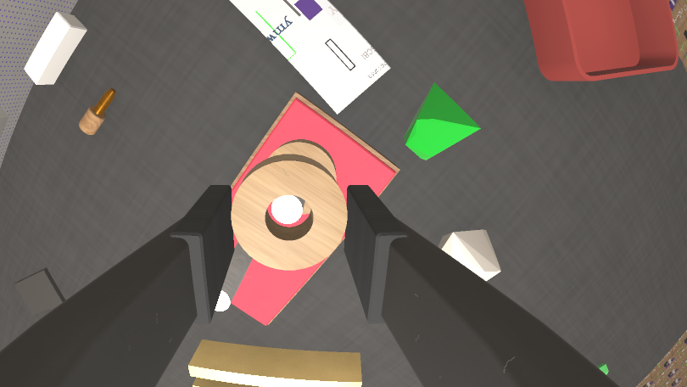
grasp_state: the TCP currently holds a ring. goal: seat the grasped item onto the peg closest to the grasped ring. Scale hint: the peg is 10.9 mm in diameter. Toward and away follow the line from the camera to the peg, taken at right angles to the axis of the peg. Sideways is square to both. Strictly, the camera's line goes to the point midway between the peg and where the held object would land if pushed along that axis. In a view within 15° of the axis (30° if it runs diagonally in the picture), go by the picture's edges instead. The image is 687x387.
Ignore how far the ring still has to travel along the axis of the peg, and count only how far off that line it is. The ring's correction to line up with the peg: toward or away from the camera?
Away

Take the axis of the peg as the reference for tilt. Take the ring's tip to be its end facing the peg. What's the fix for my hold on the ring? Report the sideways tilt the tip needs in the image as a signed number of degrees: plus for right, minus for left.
6.5°
